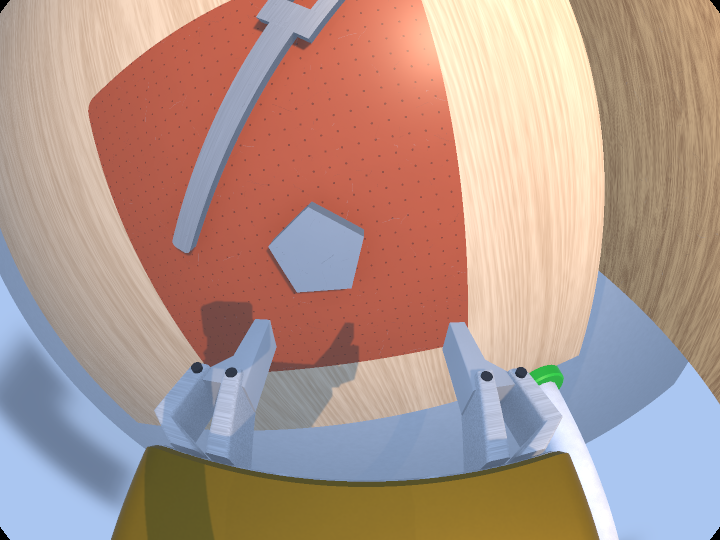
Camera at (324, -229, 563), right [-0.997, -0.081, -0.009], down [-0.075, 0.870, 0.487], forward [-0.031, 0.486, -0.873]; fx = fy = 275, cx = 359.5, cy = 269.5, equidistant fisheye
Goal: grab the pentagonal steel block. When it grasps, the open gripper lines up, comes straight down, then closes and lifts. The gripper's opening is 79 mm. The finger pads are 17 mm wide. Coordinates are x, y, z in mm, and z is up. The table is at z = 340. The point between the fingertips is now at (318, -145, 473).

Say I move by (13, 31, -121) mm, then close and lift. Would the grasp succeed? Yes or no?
No
